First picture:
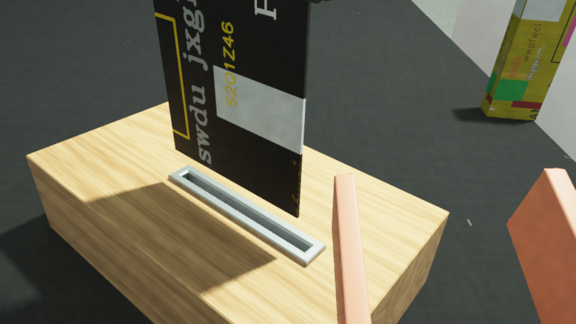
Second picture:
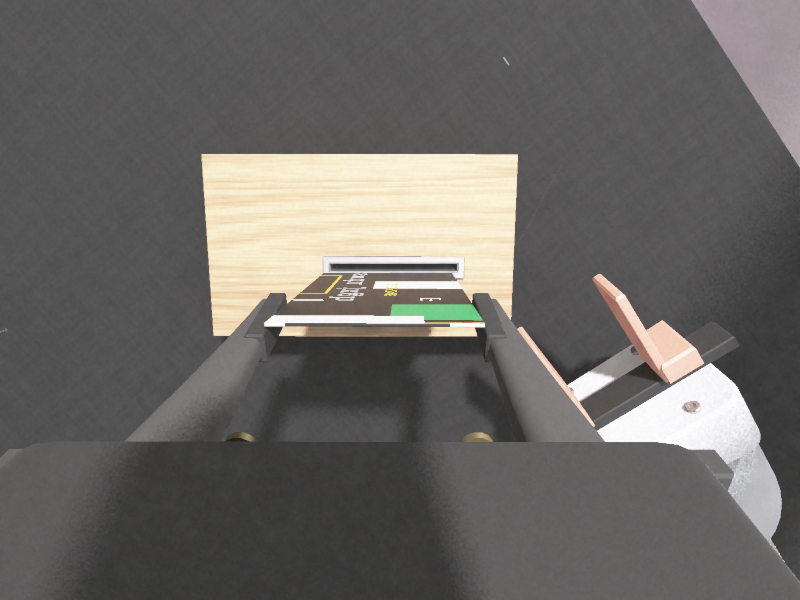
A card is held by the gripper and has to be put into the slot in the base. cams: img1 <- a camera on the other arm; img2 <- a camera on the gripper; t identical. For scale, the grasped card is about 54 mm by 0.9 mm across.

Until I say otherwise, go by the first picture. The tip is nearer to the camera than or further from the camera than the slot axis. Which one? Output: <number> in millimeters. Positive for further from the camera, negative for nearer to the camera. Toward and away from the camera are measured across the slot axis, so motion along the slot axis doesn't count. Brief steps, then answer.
Tip at (231, 180), slot at (239, 206)
Gap along the axis ≈ 10.4 mm
Pushed straight in, it lands at (231, 205)
Its miss has a component of 0.9 px further from the camera
Scale that way ≈ 1.95 px/mm
Offset = 0.9 / 1.95 = 0.5 mm
Final answer: 0.5
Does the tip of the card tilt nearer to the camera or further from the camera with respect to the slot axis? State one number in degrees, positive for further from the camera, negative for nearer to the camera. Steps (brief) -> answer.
If it were straight, the card would be seen about 54° from end-on
It's seen about 53° from end-on
Its tail end leans 54 - 53 = 1° nearer to the camera, so its tip points further from the camera
Final answer: 1
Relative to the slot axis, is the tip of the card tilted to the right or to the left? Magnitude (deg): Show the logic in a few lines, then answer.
Tip at (231, 180)
50 mm back along its center line: (220, 20)
If it were straight, that would be at (226, 19)
The difference has a component of 5.6 px to the left
At about 4.04 px/mm, that's 5.6 / 4.04 = 1.4 mm
Its tail end leans asin(1.4 / 50) = 2° that way, so its tip points to the right
Final answer: 2 degrees right
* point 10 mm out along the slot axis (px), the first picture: (239, 182)
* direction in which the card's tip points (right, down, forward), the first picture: [-0.03, 0.82, 0.57]
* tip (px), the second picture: (387, 273)
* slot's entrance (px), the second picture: (393, 267)
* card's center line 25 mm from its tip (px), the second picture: (385, 283)
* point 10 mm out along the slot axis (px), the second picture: (393, 270)
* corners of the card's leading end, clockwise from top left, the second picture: (327, 272), (448, 273), (448, 275), (327, 274)
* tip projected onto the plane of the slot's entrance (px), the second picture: (388, 271)
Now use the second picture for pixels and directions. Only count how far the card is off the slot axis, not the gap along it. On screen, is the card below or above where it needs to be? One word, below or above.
below
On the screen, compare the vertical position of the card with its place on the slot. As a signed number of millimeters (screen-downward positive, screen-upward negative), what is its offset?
+1.6 mm
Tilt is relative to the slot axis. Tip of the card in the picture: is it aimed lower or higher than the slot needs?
higher
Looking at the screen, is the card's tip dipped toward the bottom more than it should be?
No
